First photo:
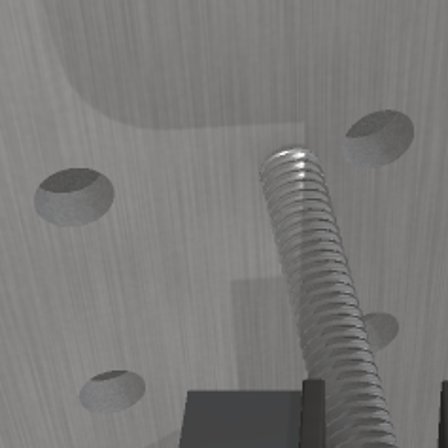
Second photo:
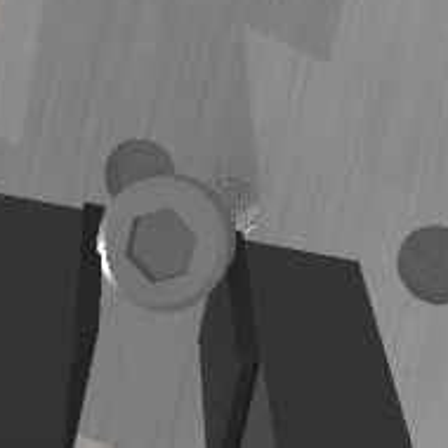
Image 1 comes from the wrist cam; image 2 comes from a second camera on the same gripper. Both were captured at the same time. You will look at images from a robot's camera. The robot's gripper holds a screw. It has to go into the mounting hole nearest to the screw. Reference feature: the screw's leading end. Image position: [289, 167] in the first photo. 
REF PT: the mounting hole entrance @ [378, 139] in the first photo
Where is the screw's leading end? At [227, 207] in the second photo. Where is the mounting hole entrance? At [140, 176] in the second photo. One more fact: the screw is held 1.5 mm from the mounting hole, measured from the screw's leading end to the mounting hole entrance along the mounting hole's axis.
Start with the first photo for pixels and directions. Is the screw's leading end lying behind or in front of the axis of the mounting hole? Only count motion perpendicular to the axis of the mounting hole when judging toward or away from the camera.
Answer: In front

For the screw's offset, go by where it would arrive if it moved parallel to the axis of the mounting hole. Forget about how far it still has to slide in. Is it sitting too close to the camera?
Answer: Yes

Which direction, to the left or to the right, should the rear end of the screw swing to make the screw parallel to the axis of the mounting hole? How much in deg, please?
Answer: 6.4° right

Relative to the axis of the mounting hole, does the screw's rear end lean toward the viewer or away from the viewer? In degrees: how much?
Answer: 7.2° away

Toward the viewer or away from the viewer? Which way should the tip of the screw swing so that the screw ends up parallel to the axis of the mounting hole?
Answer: Away
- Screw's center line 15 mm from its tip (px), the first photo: [323, 300]
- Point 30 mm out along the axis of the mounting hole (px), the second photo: [36, 244]
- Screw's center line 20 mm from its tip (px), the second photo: [198, 223]
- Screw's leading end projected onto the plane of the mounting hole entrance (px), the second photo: [231, 204]
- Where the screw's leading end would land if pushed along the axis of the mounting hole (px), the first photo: [285, 157]

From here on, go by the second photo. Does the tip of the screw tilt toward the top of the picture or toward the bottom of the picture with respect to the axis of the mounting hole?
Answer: Down

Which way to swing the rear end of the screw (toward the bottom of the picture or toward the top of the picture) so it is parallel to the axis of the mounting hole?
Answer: Down
